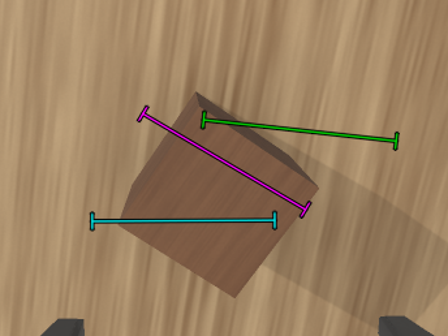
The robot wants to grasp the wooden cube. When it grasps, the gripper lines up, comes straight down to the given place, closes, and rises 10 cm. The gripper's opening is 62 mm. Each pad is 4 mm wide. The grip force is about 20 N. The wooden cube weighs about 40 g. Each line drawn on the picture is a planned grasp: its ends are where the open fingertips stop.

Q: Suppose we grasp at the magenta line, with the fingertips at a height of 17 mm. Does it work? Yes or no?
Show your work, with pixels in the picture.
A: Open fingertips: (142, 113) and (305, 209)
Way in: clear.
The fingers overlap it by 24 mm from their tips.
Width at the pads: 40 mm
Once gripped, the pads press on it head-on.
Weight: about 40 g
Center of mass: (213, 185), 8 mm horizontally from the middle of where it's gripped
The pads can hold that.
Answer: Yes
